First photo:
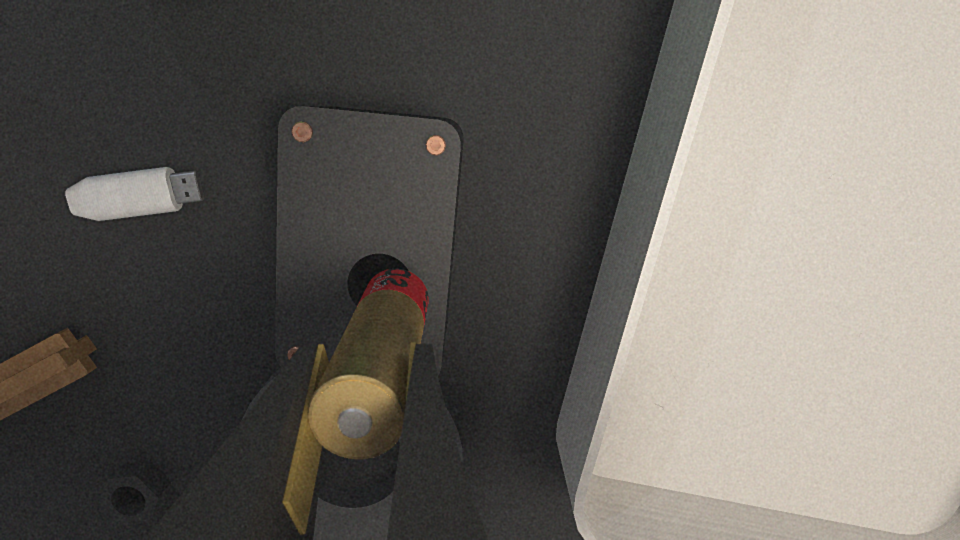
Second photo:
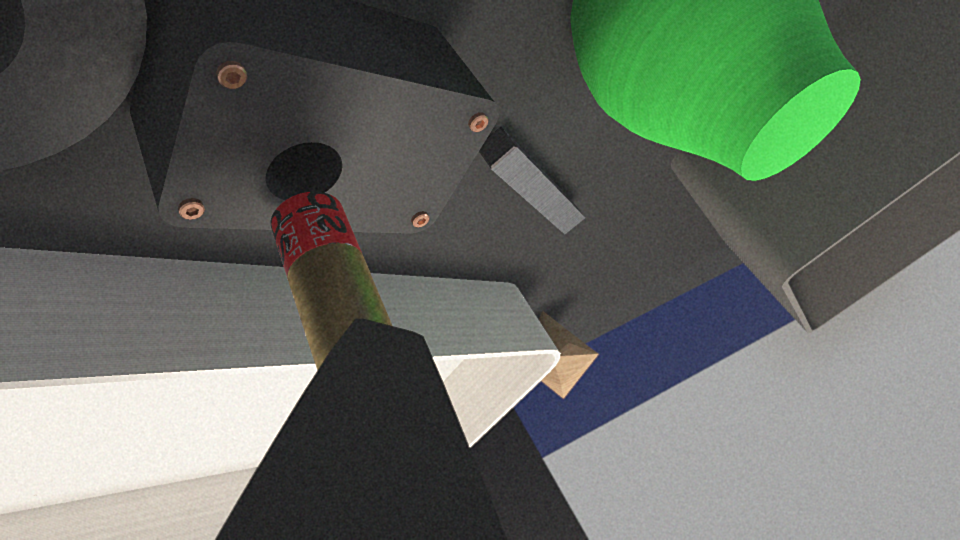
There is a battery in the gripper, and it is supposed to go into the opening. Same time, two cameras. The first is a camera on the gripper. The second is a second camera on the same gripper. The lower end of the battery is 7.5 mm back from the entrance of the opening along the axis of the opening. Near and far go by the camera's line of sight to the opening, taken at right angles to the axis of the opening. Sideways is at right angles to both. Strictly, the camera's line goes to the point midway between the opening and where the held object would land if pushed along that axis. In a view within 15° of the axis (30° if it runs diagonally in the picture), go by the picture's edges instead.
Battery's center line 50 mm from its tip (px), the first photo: x=355, y=419
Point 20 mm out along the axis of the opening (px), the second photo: x=339, y=245
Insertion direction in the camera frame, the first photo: [0.00, -0.26, 0.97]
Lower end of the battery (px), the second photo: x=307, y=217
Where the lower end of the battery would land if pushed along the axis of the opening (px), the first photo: x=401, y=288
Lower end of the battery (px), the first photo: x=397, y=298
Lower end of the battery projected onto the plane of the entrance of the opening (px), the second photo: x=295, y=191
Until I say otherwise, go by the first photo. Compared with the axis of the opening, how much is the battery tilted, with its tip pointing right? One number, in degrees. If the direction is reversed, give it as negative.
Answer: -2
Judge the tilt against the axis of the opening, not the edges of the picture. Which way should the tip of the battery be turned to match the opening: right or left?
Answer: Right
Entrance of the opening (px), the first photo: x=380, y=285
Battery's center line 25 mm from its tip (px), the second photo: x=344, y=316
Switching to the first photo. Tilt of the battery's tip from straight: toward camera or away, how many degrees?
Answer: Toward, 3°
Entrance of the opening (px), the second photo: x=305, y=173
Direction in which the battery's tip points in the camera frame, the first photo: [-0.01, -0.31, 0.95]
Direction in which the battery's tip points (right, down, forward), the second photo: [-0.41, -0.75, 0.52]
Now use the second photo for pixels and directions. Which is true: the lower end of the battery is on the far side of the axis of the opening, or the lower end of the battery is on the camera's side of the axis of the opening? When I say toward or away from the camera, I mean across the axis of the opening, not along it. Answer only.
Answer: Far side
